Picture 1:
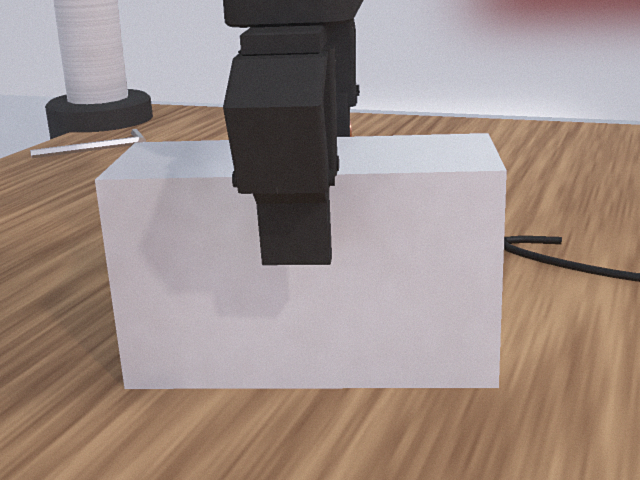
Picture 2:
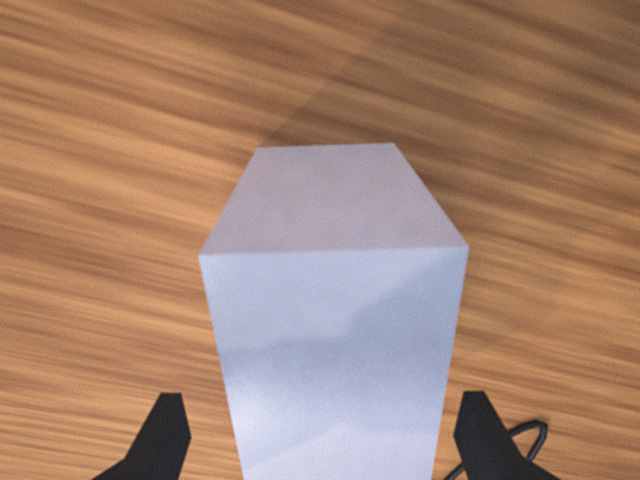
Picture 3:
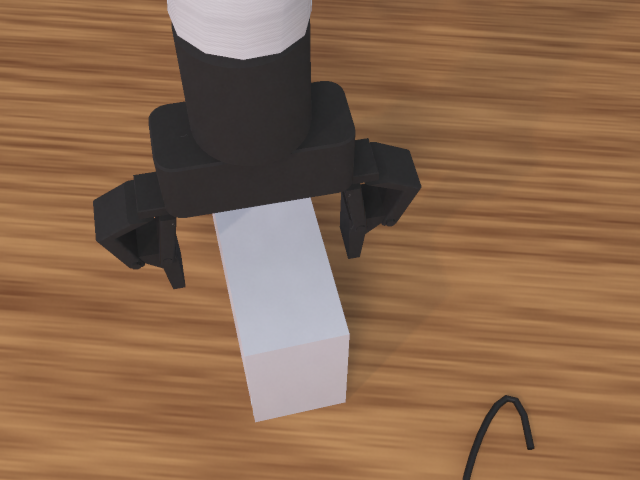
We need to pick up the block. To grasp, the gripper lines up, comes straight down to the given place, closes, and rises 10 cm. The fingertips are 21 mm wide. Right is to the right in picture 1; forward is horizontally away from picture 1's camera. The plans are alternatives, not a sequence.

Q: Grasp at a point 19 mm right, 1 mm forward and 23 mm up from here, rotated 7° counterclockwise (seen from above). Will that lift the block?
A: No.

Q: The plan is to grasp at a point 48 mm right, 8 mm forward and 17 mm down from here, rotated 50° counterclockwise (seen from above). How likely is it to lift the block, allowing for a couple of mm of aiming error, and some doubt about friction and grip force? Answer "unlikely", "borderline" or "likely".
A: unlikely

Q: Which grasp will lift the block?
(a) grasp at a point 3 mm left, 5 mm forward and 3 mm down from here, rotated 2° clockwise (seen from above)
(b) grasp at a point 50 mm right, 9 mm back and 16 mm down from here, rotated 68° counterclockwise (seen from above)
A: (a)

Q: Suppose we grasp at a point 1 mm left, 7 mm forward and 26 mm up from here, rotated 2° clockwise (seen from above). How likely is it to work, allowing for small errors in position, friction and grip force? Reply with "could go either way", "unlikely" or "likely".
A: unlikely

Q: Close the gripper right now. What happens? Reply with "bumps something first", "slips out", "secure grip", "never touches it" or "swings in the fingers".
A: secure grip

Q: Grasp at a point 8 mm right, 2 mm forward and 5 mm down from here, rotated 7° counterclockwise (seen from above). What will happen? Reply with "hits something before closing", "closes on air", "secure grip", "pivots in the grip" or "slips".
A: secure grip
